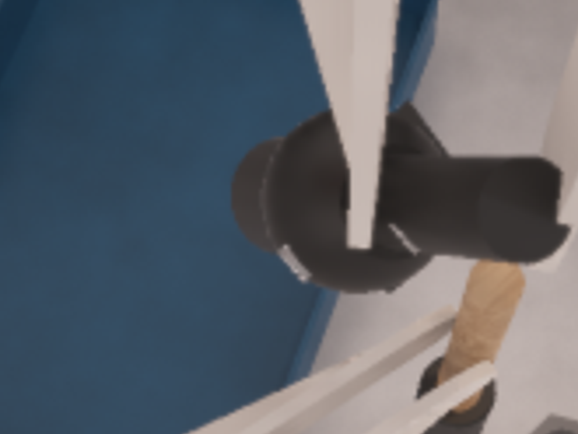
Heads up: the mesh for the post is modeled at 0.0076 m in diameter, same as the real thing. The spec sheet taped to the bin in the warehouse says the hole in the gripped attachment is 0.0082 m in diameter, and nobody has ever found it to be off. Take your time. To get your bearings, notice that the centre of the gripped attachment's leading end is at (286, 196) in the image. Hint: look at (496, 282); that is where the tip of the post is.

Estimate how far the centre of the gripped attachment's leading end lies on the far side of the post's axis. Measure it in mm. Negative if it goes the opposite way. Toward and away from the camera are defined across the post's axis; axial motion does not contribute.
6.3
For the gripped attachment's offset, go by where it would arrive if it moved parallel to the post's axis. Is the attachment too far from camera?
Yes
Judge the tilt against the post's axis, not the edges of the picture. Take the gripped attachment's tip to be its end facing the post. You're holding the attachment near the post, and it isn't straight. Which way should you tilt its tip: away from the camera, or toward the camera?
toward
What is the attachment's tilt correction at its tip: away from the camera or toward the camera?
The tip needs 21.4° toward the camera.
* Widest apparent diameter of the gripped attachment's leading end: 119 px
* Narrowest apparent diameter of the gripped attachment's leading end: 111 px
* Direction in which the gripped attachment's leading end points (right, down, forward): [-0.35, -0.18, 0.92]
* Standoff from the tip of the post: 3.9 mm
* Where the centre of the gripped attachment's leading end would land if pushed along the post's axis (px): (287, 208)
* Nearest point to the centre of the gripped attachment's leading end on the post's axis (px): (500, 271)
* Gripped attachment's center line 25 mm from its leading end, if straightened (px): (282, 109)
